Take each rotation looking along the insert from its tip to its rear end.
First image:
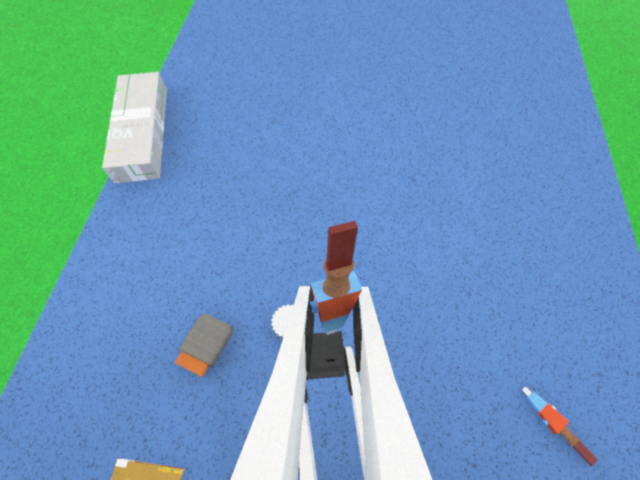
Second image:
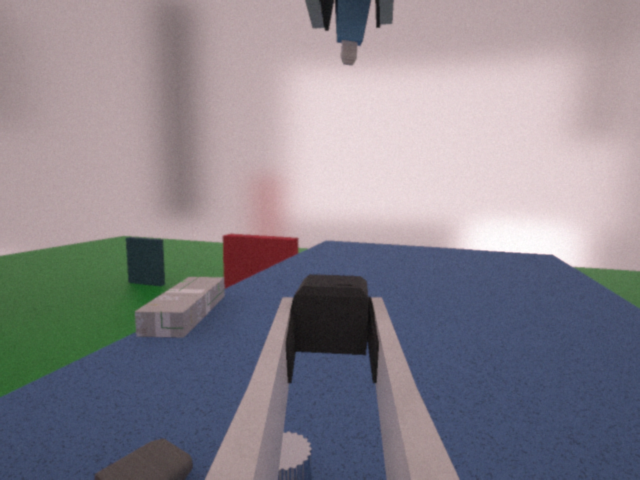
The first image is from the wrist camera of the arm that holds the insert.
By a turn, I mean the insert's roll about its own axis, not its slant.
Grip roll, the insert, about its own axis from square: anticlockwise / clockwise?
clockwise
